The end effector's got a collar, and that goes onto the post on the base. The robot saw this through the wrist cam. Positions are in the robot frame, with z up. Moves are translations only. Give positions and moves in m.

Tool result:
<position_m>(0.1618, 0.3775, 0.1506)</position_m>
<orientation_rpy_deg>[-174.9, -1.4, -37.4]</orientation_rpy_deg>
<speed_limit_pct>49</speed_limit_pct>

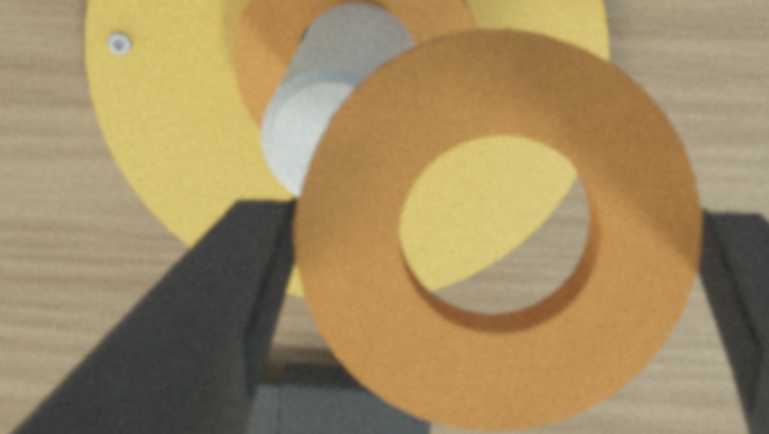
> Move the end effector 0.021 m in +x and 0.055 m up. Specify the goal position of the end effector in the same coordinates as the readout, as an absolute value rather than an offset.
(0.1828, 0.3775, 0.2056)
